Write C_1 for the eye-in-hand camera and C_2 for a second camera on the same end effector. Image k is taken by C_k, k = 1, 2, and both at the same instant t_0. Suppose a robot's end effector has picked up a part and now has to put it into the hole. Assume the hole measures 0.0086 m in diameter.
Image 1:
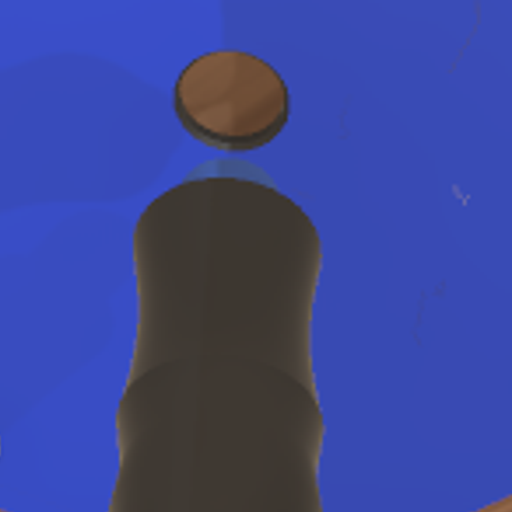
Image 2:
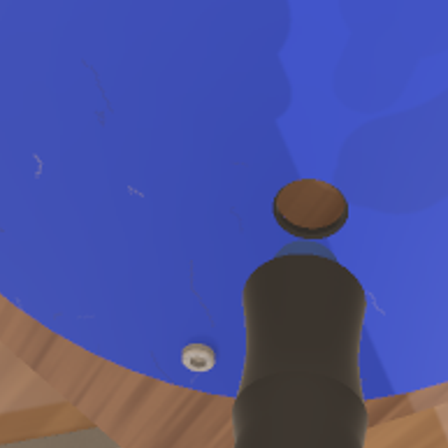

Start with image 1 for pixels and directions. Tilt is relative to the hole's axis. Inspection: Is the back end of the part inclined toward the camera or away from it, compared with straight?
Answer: The back end is inclined 3° away from the camera.

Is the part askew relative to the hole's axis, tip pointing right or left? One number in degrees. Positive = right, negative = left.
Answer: 0

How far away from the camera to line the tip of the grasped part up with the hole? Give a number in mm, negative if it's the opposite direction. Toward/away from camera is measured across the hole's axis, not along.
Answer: -1.1

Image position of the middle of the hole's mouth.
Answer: (231, 102)

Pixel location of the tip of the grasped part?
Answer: (229, 197)

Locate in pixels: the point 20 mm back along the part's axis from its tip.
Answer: (222, 381)

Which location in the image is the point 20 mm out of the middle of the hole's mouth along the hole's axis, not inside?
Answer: (223, 259)

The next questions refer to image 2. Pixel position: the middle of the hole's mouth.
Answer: (310, 210)

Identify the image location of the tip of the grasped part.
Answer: (306, 266)

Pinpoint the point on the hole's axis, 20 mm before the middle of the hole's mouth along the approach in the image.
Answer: (310, 326)

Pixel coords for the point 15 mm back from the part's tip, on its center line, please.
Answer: (302, 355)

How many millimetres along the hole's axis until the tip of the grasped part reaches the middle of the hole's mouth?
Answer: 11.1 mm

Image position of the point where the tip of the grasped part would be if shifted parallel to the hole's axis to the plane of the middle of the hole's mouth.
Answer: (306, 203)

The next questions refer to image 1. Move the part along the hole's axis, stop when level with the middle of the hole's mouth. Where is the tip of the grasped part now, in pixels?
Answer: (234, 114)
